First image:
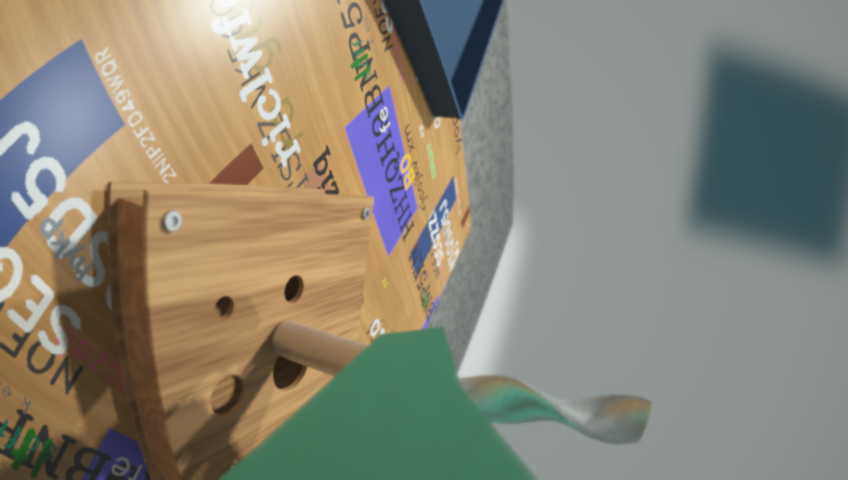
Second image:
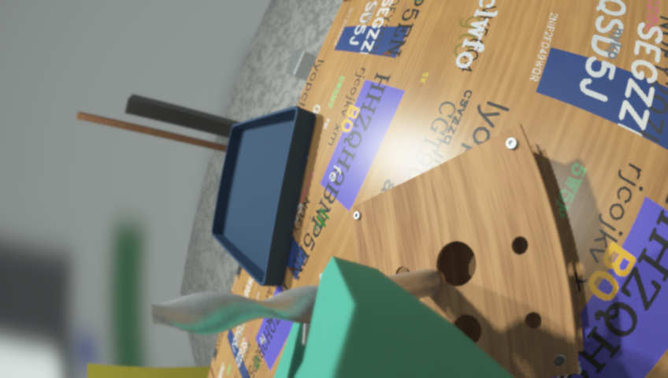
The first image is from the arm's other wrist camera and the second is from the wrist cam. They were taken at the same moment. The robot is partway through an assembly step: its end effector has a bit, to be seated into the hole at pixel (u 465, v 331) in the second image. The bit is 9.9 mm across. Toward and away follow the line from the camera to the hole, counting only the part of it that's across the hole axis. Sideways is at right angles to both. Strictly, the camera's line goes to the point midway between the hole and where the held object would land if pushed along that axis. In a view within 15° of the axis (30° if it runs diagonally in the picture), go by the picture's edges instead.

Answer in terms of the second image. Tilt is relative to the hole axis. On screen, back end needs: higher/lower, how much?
Higher, 2°
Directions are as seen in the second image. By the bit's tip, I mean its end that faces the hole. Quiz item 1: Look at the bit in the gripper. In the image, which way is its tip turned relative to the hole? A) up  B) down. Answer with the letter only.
A
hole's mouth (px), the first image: (229, 397)
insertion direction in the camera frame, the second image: [0.78, 0.16, 0.61]
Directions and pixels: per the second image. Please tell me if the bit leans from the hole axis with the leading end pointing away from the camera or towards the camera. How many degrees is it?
towards, 6°
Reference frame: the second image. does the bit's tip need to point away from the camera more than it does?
yes
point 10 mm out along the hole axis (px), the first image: (256, 415)
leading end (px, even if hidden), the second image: (430, 281)
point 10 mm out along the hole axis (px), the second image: (451, 338)
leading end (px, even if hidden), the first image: (283, 337)
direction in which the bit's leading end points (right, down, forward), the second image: [0.83, 0.08, 0.55]
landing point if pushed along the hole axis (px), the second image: (431, 281)
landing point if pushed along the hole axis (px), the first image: (282, 337)
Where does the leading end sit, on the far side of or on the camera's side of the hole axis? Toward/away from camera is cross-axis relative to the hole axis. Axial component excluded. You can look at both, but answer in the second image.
far side
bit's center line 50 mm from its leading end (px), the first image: (458, 390)
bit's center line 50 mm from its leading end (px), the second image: (307, 304)
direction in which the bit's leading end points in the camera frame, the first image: [-0.90, -0.09, 0.43]
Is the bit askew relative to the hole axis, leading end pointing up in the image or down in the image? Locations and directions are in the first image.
down
